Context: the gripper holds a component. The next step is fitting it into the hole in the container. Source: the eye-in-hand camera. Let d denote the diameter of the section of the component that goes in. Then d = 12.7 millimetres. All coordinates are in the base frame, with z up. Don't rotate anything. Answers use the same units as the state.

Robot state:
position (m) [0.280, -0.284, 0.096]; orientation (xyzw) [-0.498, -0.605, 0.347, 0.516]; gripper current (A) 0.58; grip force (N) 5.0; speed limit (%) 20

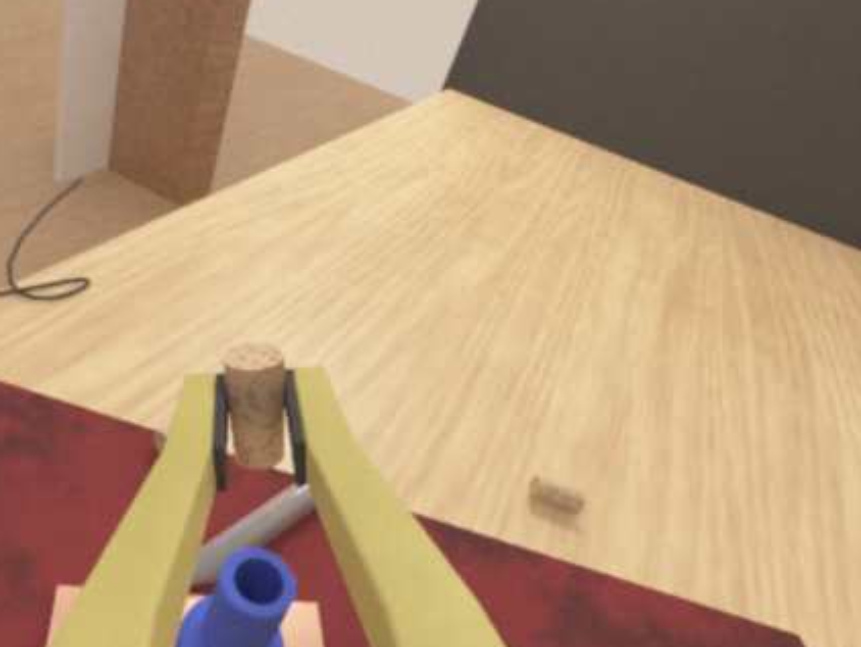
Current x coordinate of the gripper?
0.280 m
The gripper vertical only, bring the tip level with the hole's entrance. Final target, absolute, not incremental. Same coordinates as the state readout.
[0.280, -0.284, 0.062]
